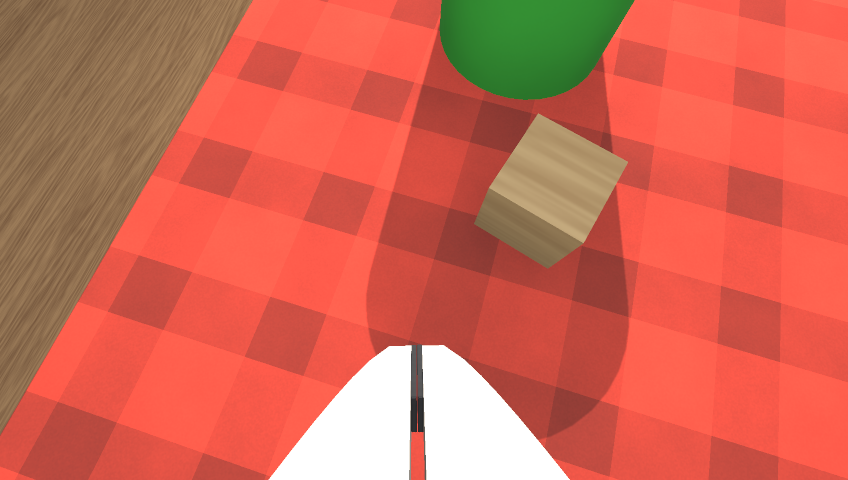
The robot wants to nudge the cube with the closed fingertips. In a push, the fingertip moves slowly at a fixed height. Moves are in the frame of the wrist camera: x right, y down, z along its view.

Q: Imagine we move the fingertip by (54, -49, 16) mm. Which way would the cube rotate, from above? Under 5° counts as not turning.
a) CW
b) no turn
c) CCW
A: c
